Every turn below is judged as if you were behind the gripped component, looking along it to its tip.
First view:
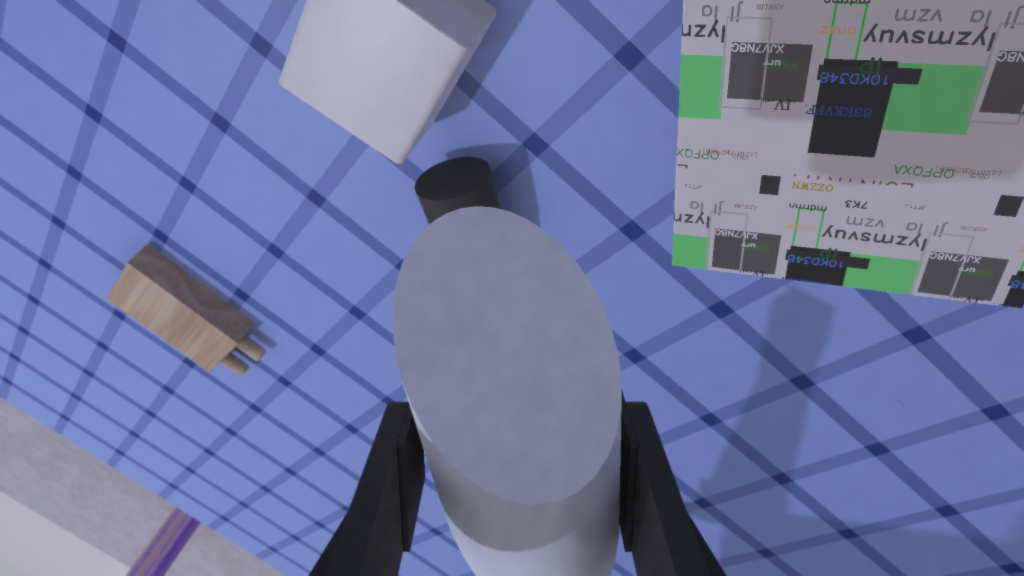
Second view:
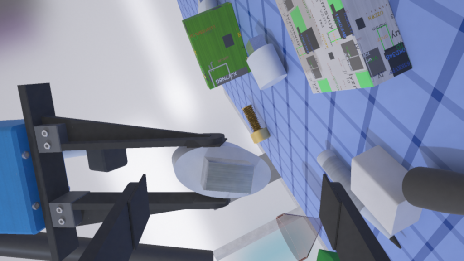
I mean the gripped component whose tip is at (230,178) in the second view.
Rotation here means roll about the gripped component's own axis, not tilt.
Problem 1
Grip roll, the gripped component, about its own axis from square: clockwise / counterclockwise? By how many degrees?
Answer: 14 degrees counterclockwise
